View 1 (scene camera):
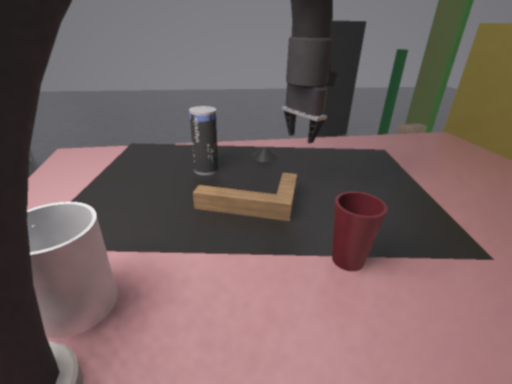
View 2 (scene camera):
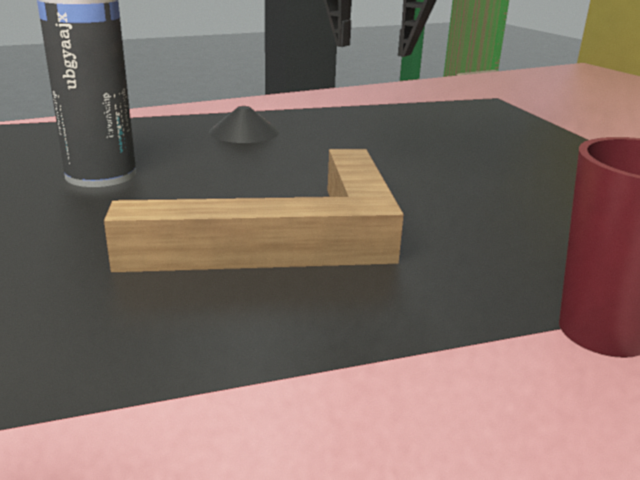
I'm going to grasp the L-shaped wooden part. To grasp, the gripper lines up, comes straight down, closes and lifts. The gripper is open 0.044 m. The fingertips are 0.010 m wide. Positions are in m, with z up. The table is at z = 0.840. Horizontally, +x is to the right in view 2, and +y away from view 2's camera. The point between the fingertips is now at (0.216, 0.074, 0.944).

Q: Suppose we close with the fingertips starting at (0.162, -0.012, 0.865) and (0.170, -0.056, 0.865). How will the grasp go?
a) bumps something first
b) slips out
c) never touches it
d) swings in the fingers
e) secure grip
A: e
